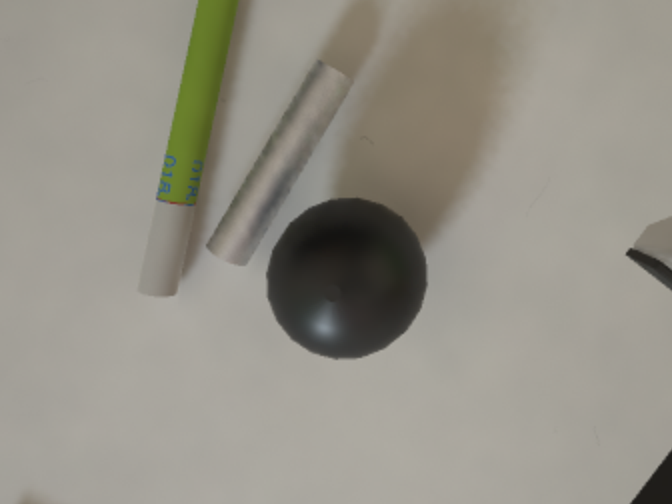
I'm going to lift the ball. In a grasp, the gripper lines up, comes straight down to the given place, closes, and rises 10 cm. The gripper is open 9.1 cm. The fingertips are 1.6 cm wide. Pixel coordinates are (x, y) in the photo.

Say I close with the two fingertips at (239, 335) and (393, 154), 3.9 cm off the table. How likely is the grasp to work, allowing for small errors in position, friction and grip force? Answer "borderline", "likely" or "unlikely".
borderline
